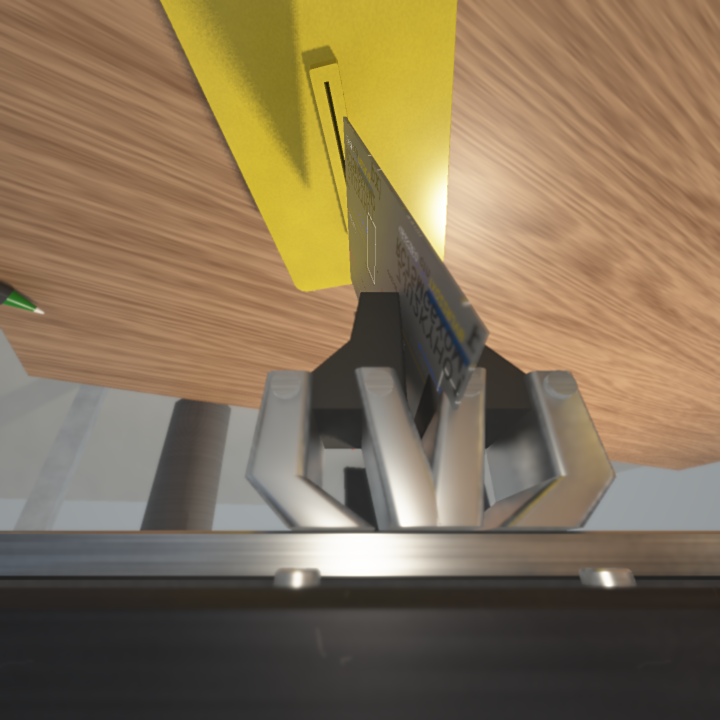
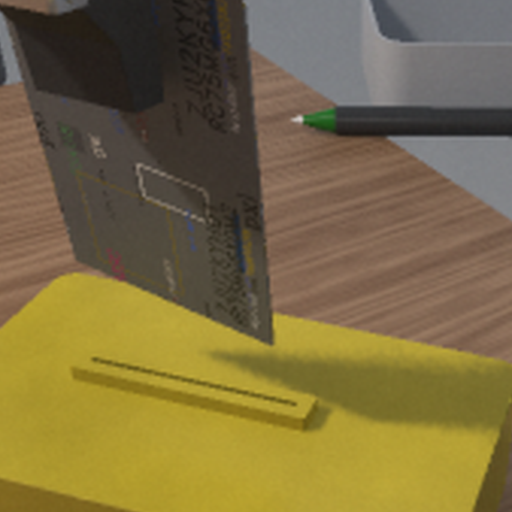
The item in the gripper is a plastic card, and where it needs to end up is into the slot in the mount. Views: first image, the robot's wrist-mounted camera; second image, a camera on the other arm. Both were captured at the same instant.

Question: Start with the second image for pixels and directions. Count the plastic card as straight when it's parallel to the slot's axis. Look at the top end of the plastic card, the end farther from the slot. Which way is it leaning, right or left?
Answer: Left

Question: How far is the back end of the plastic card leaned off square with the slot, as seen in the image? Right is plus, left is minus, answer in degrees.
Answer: -2°

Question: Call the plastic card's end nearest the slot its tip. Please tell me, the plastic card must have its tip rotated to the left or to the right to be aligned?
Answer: To the left.

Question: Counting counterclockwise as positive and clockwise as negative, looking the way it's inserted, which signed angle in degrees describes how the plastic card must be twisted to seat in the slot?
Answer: 10°

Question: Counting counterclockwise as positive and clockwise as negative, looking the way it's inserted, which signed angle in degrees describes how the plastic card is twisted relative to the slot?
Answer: -10°

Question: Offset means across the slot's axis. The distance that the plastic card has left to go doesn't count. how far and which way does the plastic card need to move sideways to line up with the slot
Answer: 2 mm right

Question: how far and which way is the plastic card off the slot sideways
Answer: 2 mm left

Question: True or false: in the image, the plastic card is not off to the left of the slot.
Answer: False

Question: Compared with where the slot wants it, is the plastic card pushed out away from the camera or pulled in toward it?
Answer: Pushed out

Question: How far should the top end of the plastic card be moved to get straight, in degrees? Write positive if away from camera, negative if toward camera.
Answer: +11°

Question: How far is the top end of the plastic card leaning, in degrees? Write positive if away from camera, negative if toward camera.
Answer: -11°

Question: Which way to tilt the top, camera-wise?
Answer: Away from the camera.
